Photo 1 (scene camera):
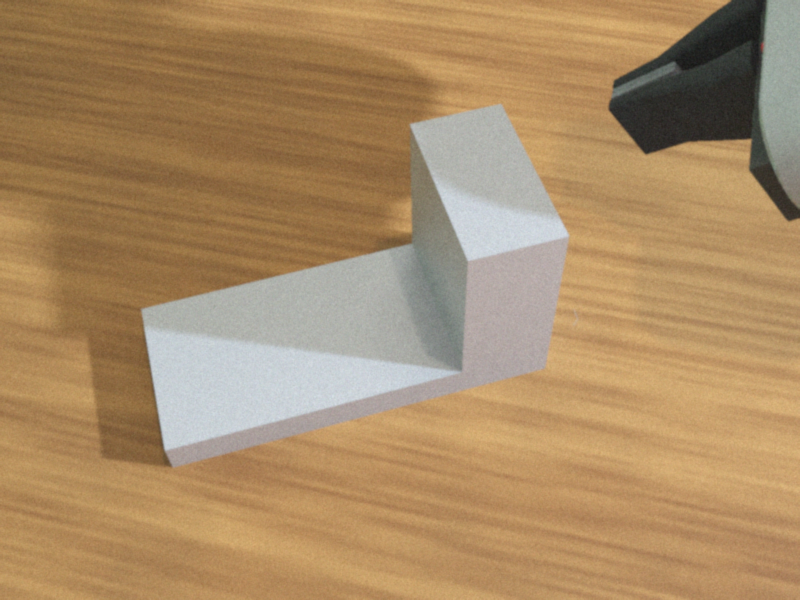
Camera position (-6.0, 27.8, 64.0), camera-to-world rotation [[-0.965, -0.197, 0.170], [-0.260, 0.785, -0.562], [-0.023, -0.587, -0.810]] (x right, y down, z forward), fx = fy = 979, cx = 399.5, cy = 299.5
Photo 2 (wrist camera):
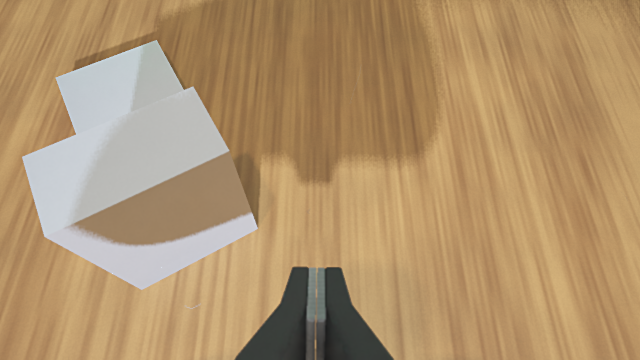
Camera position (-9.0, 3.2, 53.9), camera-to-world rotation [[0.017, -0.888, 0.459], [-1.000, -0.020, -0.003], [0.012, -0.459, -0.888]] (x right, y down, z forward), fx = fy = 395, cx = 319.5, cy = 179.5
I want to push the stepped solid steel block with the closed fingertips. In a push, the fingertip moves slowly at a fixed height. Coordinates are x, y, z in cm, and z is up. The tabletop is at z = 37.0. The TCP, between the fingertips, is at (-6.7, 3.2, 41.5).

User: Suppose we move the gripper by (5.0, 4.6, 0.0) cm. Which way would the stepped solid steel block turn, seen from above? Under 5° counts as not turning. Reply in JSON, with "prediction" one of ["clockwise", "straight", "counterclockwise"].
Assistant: {"prediction": "counterclockwise"}
